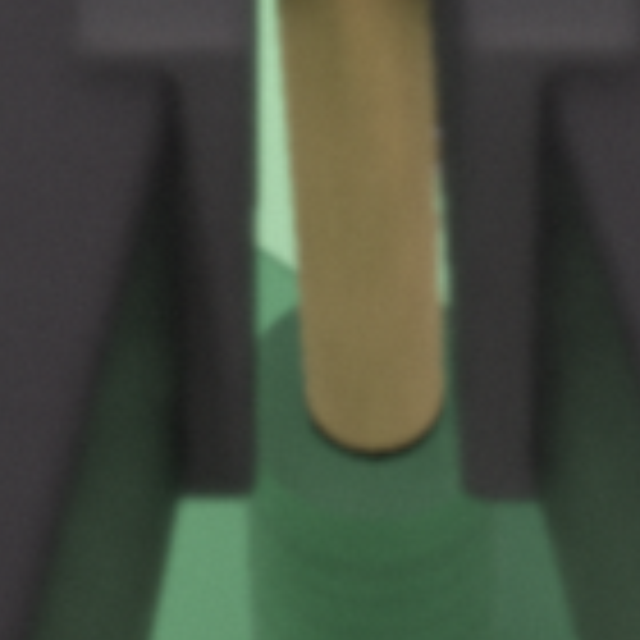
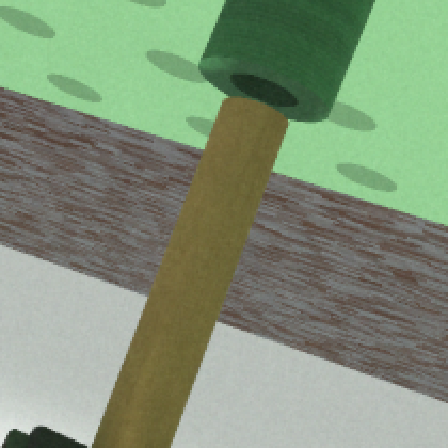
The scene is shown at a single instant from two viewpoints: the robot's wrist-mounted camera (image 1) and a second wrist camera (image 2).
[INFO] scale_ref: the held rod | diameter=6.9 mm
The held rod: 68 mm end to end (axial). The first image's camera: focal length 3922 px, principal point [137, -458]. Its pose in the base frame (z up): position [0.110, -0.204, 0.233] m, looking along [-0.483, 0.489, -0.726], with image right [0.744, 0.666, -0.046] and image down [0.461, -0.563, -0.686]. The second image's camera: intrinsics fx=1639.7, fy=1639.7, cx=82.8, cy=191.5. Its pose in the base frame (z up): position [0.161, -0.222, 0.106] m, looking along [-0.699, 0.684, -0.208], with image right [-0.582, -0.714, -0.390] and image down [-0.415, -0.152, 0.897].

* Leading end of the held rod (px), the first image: [374, 387]
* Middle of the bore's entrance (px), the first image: [373, 399]
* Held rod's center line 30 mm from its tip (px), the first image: [356, 61]
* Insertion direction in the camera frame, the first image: [0.05, 0.69, 0.73]
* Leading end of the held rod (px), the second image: [255, 113]
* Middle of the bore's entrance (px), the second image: [263, 90]
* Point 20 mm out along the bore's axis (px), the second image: [187, 273]
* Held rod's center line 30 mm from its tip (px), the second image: [149, 398]
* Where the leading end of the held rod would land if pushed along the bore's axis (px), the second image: [265, 88]
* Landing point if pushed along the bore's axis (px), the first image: [374, 416]
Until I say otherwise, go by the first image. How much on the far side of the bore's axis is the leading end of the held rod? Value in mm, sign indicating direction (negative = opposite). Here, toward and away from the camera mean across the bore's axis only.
-1
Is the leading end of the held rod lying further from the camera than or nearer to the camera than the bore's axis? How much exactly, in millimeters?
Nearer, 1 mm
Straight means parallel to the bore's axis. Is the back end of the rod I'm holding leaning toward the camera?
Yes.
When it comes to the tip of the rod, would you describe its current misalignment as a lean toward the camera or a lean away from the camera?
Away
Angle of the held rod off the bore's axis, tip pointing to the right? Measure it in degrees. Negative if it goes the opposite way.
1
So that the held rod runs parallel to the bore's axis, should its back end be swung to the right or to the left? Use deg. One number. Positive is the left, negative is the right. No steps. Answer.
-1
